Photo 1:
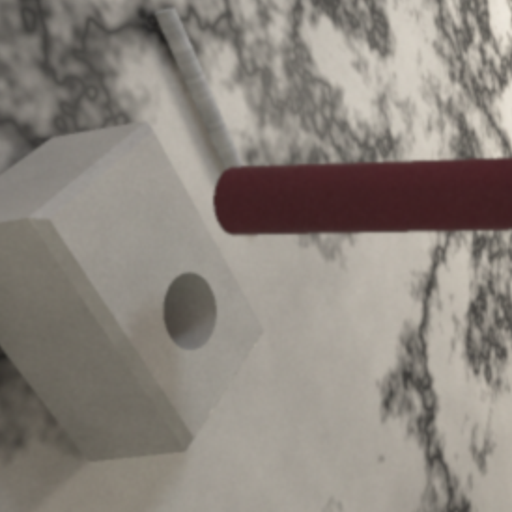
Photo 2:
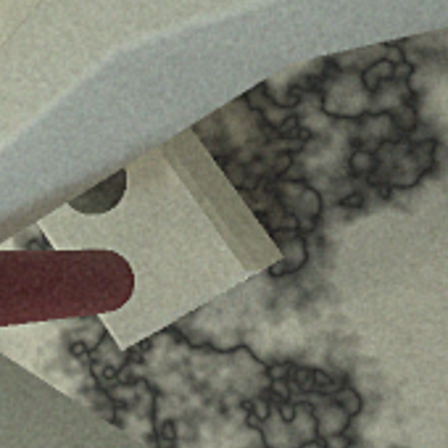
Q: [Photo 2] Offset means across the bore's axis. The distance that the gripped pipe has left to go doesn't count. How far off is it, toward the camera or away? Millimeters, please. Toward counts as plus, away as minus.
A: +3.8 mm
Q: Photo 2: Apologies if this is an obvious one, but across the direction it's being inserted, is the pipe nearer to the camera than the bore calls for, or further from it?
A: nearer
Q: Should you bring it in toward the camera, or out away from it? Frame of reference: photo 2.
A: Out away from it
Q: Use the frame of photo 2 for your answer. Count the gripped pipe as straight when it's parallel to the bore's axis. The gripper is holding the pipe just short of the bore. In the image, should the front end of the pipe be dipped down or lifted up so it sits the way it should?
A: up
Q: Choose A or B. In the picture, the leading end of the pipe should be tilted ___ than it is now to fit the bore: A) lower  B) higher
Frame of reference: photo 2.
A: B
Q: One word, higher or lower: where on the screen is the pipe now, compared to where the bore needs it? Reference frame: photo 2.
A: lower
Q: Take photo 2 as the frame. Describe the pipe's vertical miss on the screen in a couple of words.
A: Too far down
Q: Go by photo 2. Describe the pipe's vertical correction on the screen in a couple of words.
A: Move it up
